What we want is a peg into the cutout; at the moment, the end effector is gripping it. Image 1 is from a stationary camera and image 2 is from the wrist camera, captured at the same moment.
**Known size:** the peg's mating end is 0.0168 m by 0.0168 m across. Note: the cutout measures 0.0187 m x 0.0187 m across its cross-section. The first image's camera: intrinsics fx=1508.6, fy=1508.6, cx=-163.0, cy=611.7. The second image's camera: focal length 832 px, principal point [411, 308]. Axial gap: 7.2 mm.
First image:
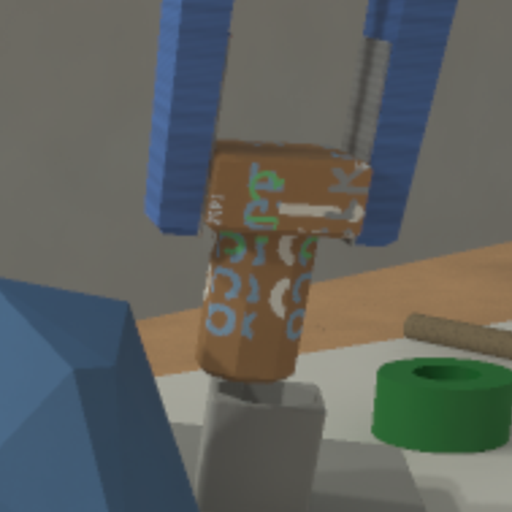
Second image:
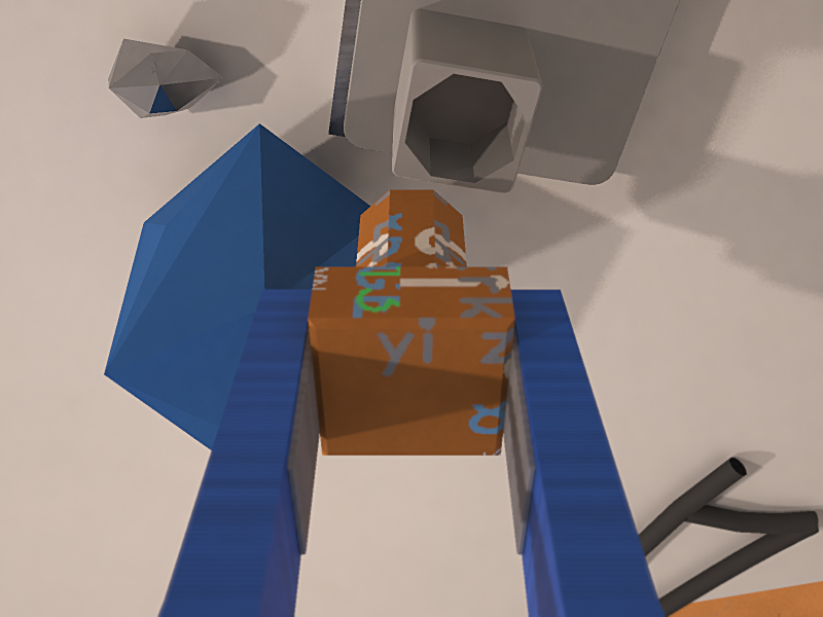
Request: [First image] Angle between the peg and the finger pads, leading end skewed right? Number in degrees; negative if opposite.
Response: 0

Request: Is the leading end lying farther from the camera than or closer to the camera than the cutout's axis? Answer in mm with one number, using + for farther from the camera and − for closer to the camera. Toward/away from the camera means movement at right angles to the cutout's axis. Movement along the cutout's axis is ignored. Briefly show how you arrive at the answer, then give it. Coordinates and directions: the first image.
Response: The first image: leading end at [242, 372], cutout at [266, 392]
The second image: leading end at [411, 228], cutout at [464, 130]
Let g be the gap along the axis, d the offset away from the first image's camera, and s the offset to the right in the first image
s ≈ -4.9 mm
In the first image it looks 3.0 mm out along the axis: 0.97 g + 0.25 d = 3.0
In the second image it looks 15.0 mm out along the axis: 0.46 g - 0.82 d + 0.33 s = 15.0
Solving: g = 7.3 mm, d = -16.2 mm
So: -16.2

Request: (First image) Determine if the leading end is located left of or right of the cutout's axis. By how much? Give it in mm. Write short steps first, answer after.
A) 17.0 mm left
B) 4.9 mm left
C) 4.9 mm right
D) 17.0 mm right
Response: Leading end at [242, 372], cutout at [266, 392]
Gap along the axis ≈ 7.2 mm
Pushed straight in, it lands at [236, 410]
Its miss has a component of 26.6 px left
Scale that way ≈ 5.41 px/mm
Offset = 26.6 / 5.41 = 4.9 mm
So: B

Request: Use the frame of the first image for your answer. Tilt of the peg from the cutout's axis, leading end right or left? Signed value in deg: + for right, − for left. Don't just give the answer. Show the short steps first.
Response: Leading end at [242, 372]
30 mm back along its center line: [269, 206]
If it were straight, that would be at [269, 206]
The difference has a component of 0.0 px left
At about 5.85 px/mm, that's 0.0 / 5.85 = 0.0 mm
Its back end leans asin(0.0 / 30) = 0° that way
So: 0

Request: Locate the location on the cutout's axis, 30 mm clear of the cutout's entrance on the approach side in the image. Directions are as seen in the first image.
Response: [293, 236]

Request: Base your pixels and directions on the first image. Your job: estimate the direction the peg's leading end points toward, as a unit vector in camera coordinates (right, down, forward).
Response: [-0.05, 0.91, 0.41]

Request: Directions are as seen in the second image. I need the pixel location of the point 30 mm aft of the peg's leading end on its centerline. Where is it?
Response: [411, 347]

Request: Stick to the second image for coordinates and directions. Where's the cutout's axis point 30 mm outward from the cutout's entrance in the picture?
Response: [475, 233]

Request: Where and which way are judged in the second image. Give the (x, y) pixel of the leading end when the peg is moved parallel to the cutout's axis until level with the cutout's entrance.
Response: [411, 206]
